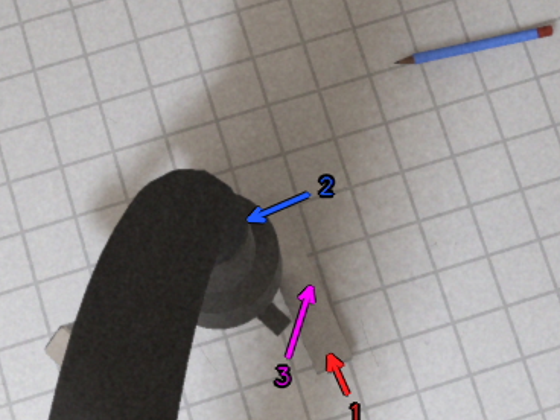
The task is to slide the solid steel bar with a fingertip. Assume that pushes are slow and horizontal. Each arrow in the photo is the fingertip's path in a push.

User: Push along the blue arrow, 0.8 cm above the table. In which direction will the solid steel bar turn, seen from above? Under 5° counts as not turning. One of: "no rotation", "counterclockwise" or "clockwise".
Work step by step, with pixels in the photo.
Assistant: The push goes from (306, 194) to (249, 219).
In the photo, it goes mostly left.
The center of mass is at (297, 282).
The push's line passes above the center of mass.
Pushing left, above the center of mass, turns it counterclockwise.
Answer: counterclockwise
